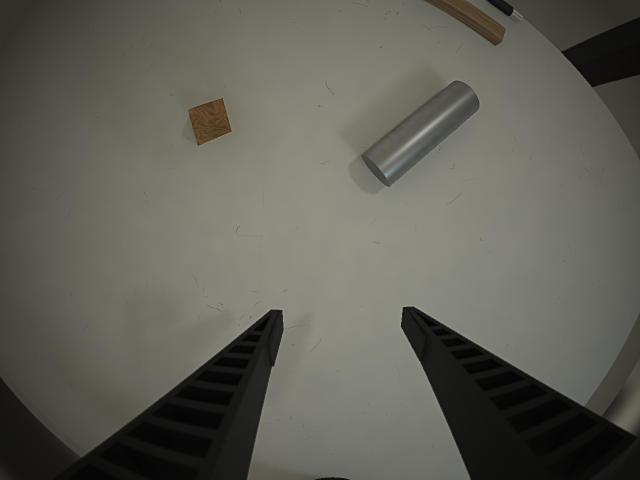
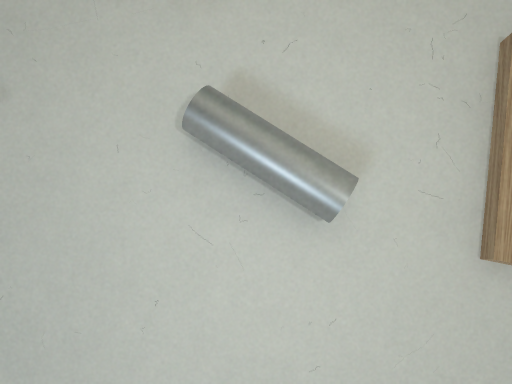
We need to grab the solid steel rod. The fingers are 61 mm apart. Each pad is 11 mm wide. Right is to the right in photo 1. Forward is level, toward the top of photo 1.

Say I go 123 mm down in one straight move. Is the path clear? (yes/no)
no
